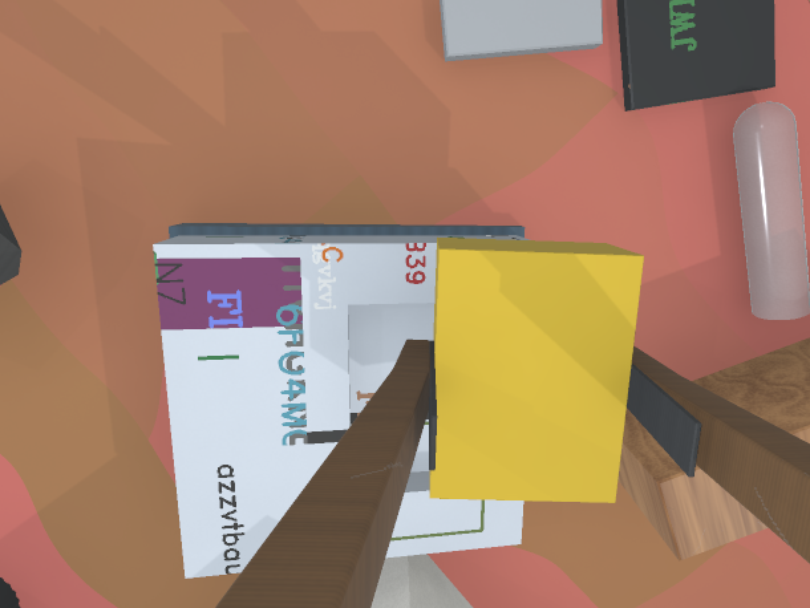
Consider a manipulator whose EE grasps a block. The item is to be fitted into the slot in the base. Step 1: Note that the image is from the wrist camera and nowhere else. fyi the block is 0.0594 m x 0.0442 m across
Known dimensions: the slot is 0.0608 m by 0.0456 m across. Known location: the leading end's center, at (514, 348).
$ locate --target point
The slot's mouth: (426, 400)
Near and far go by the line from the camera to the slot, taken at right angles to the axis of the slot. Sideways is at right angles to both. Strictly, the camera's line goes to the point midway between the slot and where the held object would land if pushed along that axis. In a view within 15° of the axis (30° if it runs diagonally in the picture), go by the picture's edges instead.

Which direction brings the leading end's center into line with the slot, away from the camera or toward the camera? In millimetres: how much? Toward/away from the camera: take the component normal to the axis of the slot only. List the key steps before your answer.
Leading end at (514, 348), slot at (426, 400)
Gap along the axis ≈ 14.8 mm
Pushed straight in, it lands at (498, 332)
Its miss has a component of 21.2 px toward the camera
Scale that way ≈ 3.07 px/mm
Offset = 21.2 / 3.07 = 6.9 mm
So: away, 6.9 mm
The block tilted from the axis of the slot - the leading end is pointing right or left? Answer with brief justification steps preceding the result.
Leading end at (514, 348)
20 mm back along its center line: (528, 376)
If it were straight, that would be at (540, 376)
The difference has a component of 10.4 px left
At about 4.27 px/mm, that's 10.4 / 4.27 = 2.4 mm
Its tail end leans asin(2.4 / 20) = 7° that way, so its leading end points right
So: right
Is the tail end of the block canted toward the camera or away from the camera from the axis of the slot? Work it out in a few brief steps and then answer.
Leading end at (514, 348)
20 mm back along its center line: (528, 376)
If it were straight, that would be at (540, 376)
The difference has a component of 6.1 px toward the camera
At about 3.87 px/mm, that's 6.1 / 3.87 = 1.6 mm
Its tail end leans asin(1.6 / 20) = 5° that way, so its leading end points away from the camera
So: toward
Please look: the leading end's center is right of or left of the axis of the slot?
right
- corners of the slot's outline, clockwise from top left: (347, 304), (503, 301), (495, 485), (351, 497)
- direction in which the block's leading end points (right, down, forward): [-0.01, -0.19, 0.98]
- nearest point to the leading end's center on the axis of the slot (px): (433, 423)
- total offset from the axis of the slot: 30.1 mm
